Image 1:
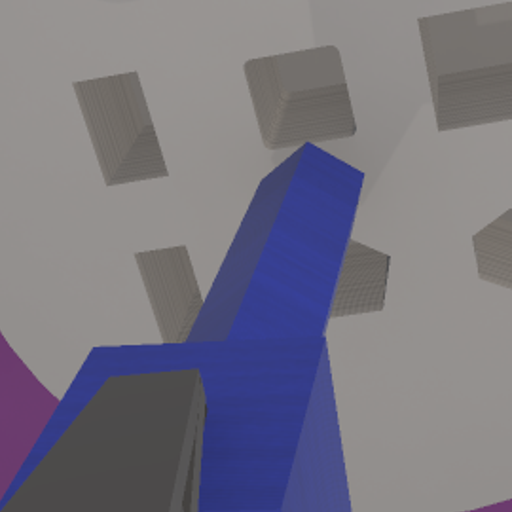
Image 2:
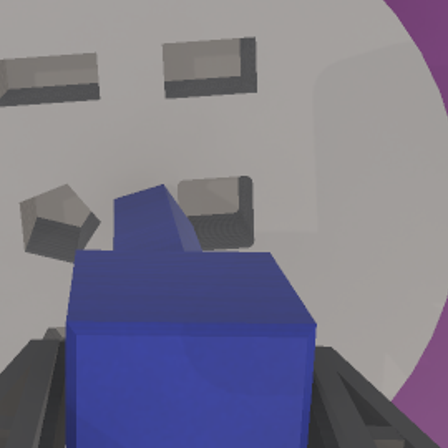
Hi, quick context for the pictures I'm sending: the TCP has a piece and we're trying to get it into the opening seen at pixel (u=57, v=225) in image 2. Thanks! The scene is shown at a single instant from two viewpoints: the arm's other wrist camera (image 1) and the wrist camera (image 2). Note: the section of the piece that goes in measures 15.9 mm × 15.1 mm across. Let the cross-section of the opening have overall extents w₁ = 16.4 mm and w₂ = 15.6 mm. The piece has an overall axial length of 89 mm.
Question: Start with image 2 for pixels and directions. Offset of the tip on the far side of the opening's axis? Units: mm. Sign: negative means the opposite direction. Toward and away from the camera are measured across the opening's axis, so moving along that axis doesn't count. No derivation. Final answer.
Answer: -3

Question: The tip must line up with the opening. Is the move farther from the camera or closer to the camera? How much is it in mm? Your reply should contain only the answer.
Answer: Farther, 3 mm

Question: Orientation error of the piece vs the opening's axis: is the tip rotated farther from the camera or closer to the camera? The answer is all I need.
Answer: Farther

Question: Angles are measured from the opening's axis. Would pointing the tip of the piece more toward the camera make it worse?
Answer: No

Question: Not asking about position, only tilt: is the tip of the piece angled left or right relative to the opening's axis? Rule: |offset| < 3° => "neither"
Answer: neither

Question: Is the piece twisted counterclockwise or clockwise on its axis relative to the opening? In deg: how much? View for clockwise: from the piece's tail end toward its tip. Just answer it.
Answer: Clockwise, 5°

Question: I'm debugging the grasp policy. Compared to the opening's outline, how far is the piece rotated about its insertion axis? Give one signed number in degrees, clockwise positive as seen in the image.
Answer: 5°
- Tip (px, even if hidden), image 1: (315, 191)
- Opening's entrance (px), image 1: (343, 278)
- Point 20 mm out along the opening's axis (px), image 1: (334, 344)
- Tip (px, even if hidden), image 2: (148, 224)
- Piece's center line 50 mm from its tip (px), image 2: (164, 308)
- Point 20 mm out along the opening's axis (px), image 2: (48, 256)
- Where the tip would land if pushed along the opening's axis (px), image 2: (148, 217)
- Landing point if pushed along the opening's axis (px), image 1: (318, 178)
